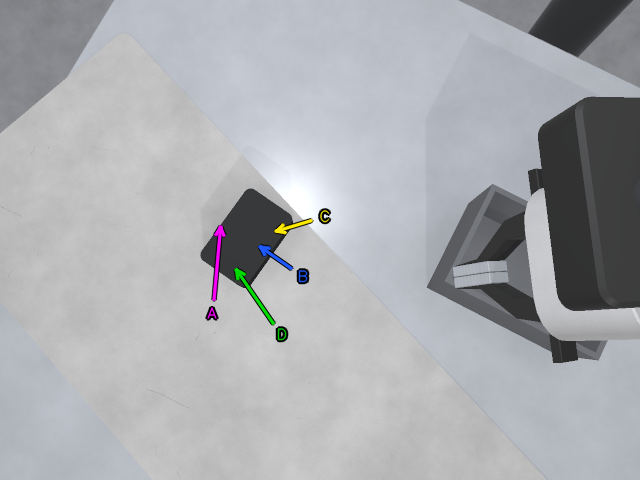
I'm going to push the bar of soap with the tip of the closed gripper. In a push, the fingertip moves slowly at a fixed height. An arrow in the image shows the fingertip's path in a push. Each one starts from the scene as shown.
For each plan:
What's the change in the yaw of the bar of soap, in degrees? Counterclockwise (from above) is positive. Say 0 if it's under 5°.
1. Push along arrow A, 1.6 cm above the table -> -34
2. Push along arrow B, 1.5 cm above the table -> 0
